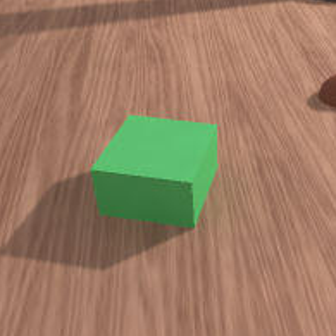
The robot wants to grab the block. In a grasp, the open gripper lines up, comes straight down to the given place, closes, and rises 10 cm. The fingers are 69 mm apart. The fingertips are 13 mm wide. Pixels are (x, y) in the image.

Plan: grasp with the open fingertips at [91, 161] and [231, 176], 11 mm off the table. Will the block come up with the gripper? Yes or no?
Yes
